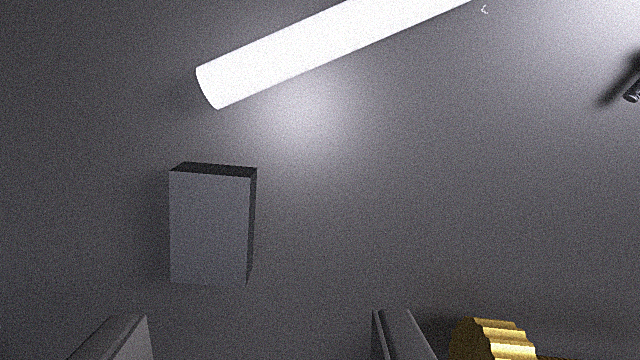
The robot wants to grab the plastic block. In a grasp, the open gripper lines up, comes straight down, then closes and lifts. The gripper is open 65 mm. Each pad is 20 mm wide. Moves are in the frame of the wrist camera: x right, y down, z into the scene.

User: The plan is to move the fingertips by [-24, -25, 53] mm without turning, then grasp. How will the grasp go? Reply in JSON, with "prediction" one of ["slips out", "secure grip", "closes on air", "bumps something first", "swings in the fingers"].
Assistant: {"prediction": "secure grip"}

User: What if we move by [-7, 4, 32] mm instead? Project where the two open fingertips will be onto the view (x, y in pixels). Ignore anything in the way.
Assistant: [174, 314] and [342, 311]

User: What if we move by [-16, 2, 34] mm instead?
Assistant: [151, 308] and [318, 305]
